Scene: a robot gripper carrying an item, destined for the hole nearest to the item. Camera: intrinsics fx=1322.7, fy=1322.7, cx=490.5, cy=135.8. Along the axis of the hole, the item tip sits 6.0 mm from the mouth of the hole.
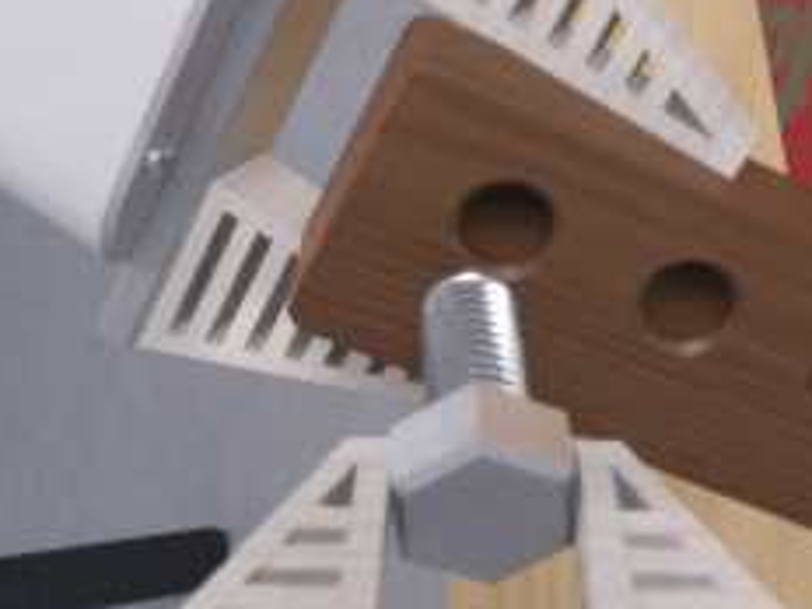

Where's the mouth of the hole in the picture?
(505, 230)
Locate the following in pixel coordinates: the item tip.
(469, 309)
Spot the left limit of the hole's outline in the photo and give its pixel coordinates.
(457, 233)
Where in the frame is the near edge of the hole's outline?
(503, 187)
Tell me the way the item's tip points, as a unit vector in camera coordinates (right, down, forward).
[-0.06, -0.51, 0.86]
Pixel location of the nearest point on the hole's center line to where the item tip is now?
(507, 254)
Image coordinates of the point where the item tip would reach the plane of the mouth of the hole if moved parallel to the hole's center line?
(468, 283)
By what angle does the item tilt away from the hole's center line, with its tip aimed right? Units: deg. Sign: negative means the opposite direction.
-1.7
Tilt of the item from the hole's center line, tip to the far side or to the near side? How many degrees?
Near side, 5.8 degrees
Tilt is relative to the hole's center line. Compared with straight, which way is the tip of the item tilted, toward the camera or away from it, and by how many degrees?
Toward the camera, 5.8°
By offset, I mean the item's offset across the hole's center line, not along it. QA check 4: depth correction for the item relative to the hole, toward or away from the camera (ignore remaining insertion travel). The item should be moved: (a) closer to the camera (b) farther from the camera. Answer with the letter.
a
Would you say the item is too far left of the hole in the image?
Yes
